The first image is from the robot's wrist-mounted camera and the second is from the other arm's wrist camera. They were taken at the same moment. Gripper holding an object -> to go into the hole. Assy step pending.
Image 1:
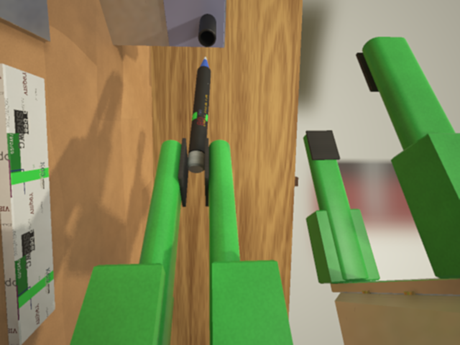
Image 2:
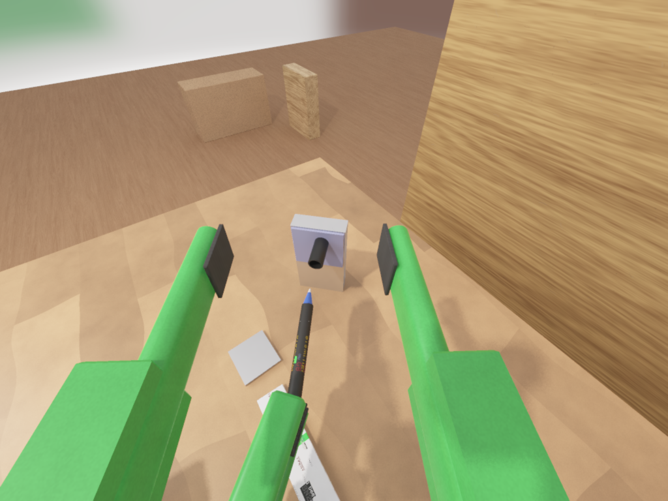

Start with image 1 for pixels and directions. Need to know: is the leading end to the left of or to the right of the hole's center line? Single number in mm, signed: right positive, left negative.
-1
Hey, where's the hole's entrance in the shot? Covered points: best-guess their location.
(207, 38)
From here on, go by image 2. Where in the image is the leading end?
(310, 288)
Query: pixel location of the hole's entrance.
(315, 264)
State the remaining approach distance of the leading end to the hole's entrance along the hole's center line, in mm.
27 mm
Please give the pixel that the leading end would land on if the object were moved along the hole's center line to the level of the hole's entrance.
(316, 265)
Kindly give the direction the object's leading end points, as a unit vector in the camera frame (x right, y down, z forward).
[0.07, -0.77, 0.63]
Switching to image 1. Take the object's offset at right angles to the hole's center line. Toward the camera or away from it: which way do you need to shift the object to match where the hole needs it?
Toward
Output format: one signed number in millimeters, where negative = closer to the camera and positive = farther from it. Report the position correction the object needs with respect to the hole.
-1
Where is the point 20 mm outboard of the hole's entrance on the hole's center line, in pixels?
(206, 50)
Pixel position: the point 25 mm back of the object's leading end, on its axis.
(203, 79)
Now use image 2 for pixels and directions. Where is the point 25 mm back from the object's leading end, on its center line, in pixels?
(306, 314)
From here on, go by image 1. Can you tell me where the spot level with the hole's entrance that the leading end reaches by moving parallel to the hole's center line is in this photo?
(206, 40)
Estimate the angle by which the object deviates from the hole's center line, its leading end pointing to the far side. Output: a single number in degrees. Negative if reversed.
-7
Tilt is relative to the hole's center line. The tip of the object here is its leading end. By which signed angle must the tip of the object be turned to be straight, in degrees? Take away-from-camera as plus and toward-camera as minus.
+7°
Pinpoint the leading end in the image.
(205, 57)
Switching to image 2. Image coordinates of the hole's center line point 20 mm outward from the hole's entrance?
(310, 281)
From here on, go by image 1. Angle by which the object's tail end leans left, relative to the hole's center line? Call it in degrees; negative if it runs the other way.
+1
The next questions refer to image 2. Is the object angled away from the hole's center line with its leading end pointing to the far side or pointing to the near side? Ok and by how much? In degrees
0 degrees
